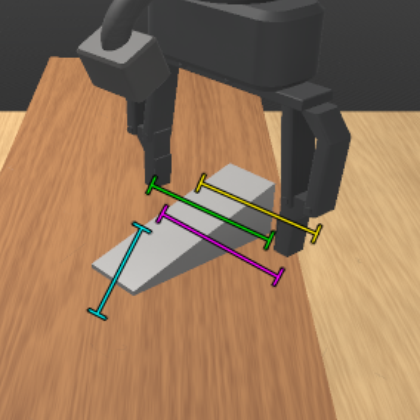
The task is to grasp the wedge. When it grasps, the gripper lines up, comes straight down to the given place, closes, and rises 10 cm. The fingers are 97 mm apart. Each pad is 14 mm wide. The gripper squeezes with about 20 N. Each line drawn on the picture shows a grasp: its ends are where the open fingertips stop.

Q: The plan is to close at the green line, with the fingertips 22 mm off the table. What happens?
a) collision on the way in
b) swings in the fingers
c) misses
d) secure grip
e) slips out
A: d
